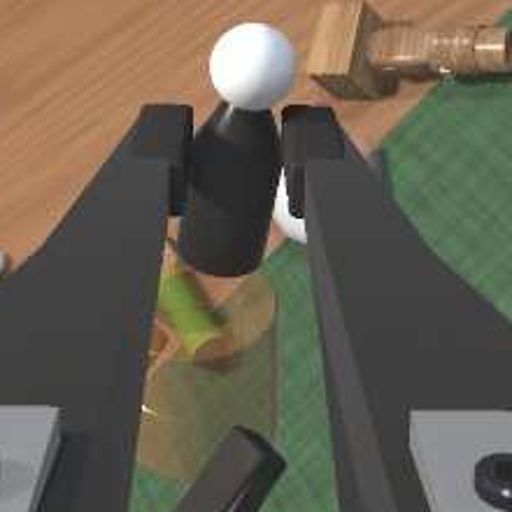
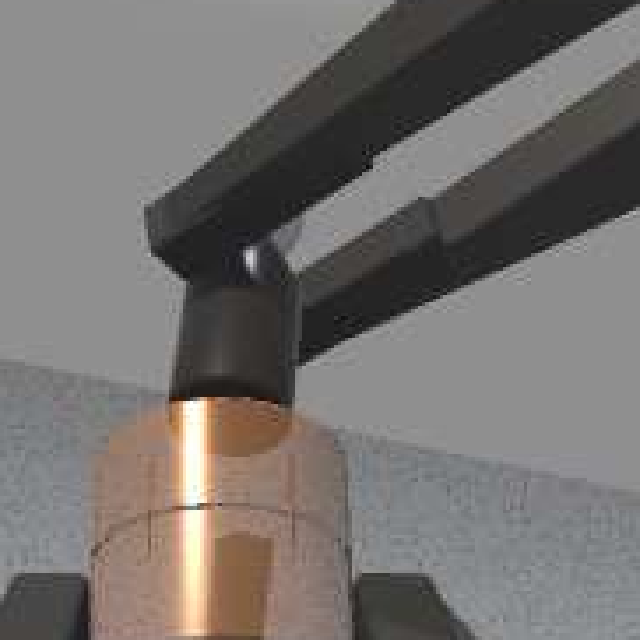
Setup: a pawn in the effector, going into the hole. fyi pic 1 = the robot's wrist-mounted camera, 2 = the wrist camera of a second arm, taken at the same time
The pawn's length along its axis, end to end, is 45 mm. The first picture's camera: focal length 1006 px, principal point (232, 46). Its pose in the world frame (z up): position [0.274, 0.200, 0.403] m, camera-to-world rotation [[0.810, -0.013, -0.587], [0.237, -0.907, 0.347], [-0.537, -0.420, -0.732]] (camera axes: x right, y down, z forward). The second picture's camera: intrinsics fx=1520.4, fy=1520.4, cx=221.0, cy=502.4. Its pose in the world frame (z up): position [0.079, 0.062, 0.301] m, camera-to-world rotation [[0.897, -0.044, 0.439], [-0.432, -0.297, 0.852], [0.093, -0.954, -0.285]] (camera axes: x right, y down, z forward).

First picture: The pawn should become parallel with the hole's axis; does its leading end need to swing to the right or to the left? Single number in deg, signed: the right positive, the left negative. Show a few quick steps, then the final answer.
Leading end at (219, 251)
30 mm back along its center line: (246, 106)
If it were straight, that would be at (215, 104)
The difference has a component of 30.8 px to the right
At about 5.97 px/mm, that's 30.8 / 5.97 = 5.2 mm
Its rear end leans asin(5.2 / 30) = 10° that way, so its leading end points to the left
Answer: 10
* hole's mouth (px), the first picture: (194, 300)
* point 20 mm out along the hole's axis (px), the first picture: (190, 208)
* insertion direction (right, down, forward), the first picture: [0.02, 0.90, 0.43]
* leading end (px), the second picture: (229, 419)
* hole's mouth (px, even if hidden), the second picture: (221, 463)
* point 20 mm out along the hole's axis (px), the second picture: (221, 326)
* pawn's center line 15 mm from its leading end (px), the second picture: (239, 333)
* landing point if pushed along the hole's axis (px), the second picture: (229, 484)
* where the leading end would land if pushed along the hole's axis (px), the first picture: (220, 292)

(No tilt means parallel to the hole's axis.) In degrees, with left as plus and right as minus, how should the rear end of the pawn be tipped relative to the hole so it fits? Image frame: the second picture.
+6°

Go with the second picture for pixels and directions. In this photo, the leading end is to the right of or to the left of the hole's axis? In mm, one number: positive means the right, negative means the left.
0.9

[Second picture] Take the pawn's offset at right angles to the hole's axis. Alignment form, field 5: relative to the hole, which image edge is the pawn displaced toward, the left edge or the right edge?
Right edge

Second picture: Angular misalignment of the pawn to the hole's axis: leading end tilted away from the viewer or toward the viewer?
toward
